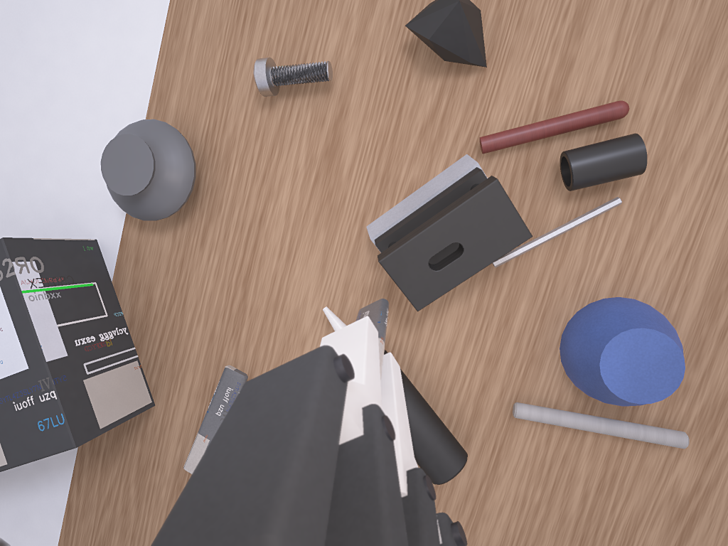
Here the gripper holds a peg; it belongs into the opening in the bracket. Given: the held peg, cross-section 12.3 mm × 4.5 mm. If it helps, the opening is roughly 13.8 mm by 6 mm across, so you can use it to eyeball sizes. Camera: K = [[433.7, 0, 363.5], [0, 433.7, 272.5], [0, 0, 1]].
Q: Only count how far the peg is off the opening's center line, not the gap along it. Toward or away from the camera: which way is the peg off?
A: Away from the camera
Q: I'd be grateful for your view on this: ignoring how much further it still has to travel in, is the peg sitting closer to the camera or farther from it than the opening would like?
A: farther
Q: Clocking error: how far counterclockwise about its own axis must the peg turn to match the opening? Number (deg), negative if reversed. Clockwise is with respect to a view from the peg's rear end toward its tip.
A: 8
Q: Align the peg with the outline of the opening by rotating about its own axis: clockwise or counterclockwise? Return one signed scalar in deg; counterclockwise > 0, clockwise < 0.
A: 8
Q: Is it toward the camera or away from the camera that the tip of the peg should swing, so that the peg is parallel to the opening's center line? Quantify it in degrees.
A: Toward, 10°
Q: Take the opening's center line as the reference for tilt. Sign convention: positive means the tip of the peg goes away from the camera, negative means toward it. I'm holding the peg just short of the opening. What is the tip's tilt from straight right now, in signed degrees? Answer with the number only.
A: 10
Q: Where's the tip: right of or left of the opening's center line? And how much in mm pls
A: Left, 30.8 mm
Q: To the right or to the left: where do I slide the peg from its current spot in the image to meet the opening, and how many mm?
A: To the right, 30.8 mm
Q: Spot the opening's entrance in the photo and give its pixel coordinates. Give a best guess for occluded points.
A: (446, 257)
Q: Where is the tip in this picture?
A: (373, 308)
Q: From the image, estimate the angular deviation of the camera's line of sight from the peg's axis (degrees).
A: 20°
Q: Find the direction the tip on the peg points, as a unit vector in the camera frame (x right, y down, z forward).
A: [0.09, -0.25, 0.96]
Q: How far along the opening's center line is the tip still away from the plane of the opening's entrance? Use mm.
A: 2.4 mm
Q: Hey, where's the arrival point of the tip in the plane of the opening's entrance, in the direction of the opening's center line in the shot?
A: (373, 305)
